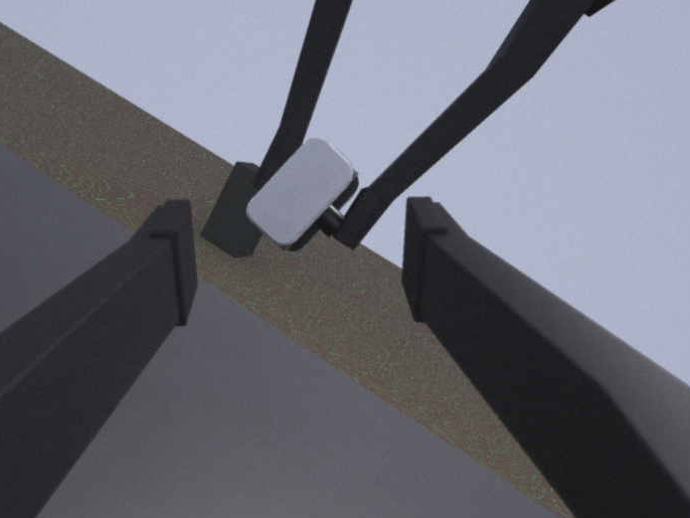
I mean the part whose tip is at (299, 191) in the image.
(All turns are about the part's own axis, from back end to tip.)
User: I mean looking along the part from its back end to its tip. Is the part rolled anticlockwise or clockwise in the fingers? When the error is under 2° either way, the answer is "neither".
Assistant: Anticlockwise
